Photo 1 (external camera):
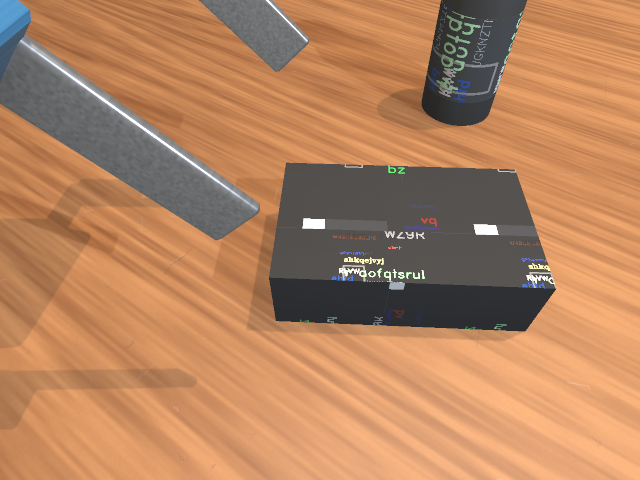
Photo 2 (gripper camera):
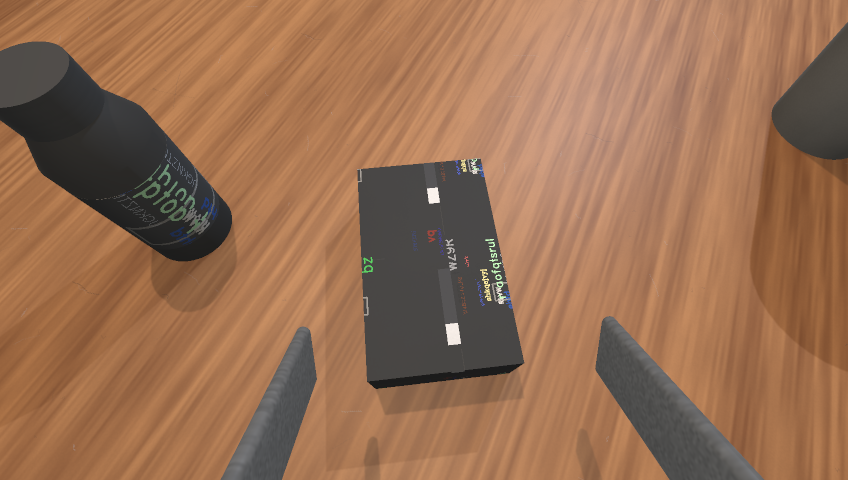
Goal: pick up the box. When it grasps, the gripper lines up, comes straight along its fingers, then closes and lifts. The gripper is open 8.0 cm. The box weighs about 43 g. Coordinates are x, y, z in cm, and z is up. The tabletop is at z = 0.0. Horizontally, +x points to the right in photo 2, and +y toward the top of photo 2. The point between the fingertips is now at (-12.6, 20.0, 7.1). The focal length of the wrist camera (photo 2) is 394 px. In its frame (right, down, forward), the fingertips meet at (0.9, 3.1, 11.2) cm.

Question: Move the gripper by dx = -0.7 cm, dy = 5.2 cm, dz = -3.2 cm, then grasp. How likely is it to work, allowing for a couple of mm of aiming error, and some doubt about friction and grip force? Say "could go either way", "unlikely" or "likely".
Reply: unlikely

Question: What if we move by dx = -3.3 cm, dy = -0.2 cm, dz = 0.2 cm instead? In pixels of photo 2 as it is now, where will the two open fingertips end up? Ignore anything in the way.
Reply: (190, 358) and (481, 348)

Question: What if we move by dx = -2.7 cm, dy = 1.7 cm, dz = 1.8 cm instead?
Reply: (199, 274) and (508, 264)

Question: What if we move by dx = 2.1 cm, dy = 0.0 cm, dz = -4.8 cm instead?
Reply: (398, 376) and (602, 368)
